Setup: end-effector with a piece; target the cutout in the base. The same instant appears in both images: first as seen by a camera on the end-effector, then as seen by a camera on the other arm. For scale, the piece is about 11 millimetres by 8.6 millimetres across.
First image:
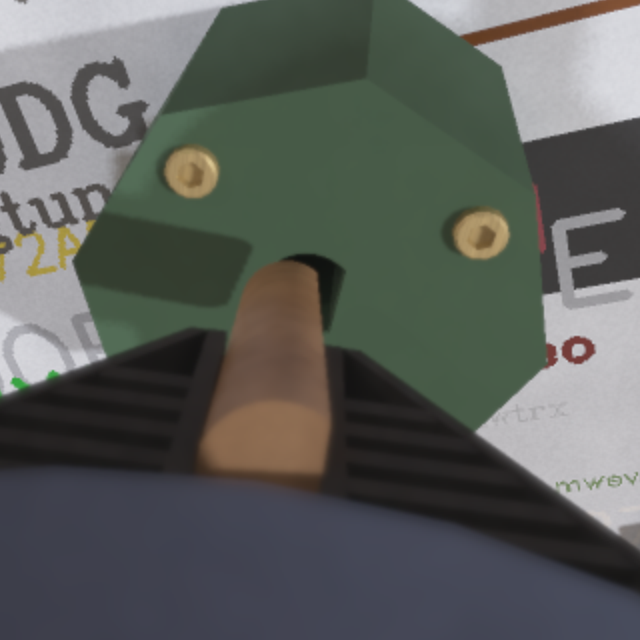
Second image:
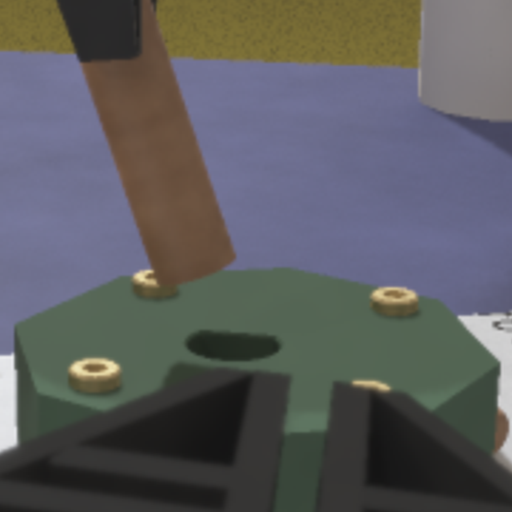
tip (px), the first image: [285, 305]
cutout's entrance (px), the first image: [306, 295]
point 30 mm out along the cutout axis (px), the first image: [284, 437]
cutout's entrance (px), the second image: [233, 343]
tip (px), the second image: [196, 269]
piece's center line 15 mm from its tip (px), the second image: [159, 161]
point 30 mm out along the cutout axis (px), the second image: [238, 123]
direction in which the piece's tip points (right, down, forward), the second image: [0.31, 0.91, 0.29]
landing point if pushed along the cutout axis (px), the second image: [195, 347]
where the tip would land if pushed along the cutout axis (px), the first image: [293, 262]

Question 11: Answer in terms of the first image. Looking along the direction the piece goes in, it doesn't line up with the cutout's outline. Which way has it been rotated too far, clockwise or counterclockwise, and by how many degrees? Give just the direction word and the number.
counterclockwise 4

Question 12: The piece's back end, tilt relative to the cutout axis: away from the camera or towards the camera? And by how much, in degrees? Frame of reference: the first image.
20° towards

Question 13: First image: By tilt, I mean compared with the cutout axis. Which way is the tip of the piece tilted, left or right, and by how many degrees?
Left, 2 degrees

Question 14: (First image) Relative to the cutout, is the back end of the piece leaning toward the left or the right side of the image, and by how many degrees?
Toward the right side, 2 degrees

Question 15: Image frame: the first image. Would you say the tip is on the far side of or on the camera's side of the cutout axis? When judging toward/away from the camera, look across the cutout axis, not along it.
camera's side
